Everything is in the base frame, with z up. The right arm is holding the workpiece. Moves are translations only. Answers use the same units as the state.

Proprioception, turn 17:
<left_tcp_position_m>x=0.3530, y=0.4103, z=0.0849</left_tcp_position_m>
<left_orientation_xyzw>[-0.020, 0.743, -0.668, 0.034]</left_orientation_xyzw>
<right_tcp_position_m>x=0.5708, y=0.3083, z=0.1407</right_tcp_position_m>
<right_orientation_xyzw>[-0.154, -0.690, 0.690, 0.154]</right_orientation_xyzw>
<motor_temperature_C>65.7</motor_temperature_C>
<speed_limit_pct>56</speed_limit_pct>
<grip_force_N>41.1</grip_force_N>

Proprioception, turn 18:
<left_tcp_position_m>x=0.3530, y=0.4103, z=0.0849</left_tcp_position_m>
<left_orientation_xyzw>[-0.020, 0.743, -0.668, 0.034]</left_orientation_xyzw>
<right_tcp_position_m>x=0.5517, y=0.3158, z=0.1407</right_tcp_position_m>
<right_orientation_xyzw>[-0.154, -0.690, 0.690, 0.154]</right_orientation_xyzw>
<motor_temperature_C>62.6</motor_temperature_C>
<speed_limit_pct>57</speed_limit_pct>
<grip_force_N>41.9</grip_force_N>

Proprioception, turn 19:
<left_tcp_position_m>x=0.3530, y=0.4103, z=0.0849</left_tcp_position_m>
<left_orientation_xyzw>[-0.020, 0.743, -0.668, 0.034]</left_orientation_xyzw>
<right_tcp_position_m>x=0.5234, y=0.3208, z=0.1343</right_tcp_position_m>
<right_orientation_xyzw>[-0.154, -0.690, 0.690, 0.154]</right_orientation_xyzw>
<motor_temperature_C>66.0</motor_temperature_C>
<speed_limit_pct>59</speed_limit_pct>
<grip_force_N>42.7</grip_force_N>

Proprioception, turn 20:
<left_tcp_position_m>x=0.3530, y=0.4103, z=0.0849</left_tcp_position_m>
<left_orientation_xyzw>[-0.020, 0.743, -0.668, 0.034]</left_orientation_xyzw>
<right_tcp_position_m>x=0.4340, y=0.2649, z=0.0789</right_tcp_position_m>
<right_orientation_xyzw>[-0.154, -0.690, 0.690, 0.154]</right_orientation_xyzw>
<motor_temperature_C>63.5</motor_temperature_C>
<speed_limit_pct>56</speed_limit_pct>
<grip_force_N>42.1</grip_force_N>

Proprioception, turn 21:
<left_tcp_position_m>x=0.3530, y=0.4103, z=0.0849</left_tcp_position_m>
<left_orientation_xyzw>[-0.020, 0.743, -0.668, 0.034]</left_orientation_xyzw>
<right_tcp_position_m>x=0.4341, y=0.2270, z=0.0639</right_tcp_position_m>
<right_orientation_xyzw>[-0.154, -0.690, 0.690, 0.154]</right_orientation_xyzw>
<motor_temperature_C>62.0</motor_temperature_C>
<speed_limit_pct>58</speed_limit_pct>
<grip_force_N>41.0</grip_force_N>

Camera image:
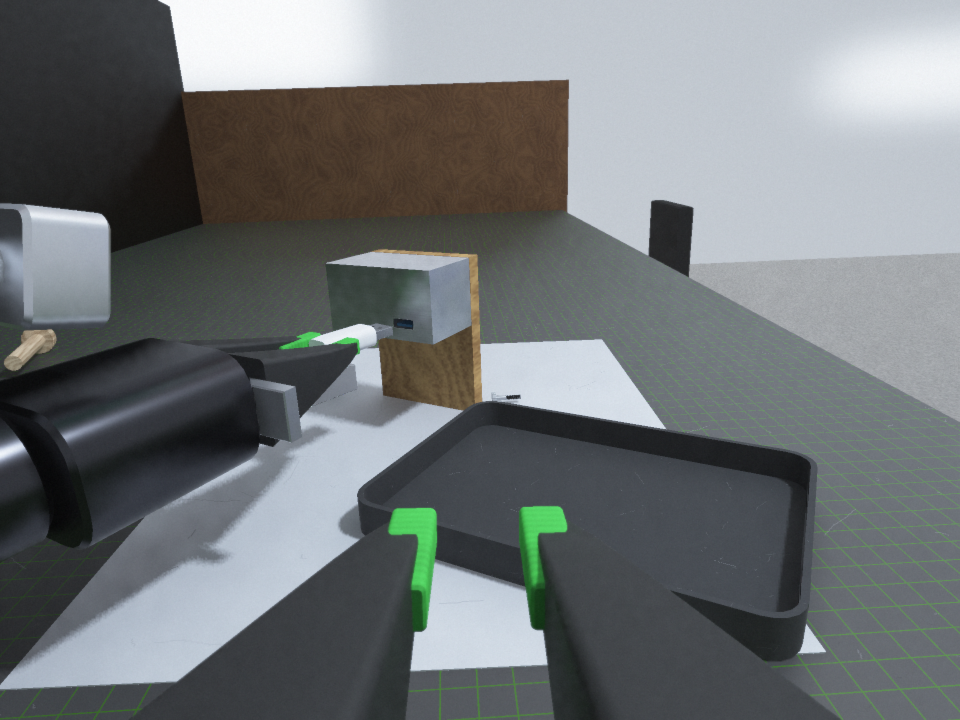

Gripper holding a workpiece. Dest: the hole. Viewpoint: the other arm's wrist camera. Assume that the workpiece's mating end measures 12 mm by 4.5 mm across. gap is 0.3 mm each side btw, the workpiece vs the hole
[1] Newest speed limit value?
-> 58%
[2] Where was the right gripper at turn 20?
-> x=0.4340, y=0.2649, z=0.0789
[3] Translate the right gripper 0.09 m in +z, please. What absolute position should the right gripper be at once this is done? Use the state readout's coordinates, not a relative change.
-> x=0.4341, y=0.2270, z=0.1539
